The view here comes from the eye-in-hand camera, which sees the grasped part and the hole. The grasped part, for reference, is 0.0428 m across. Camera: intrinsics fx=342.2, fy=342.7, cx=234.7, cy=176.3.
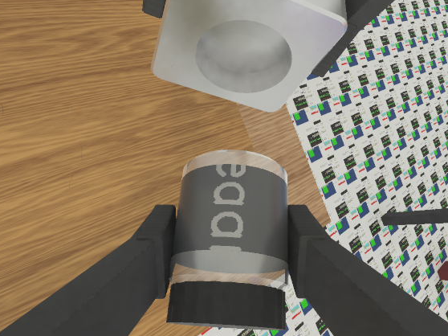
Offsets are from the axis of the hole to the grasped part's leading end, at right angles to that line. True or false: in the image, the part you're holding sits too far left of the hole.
False
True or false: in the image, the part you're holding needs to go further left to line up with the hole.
True
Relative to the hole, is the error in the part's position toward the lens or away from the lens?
Away from the lens
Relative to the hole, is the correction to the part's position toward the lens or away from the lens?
Toward the lens
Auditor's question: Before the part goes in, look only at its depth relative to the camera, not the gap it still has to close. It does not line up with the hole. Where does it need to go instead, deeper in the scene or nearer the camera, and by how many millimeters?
Nearer the camera, 4.2 mm
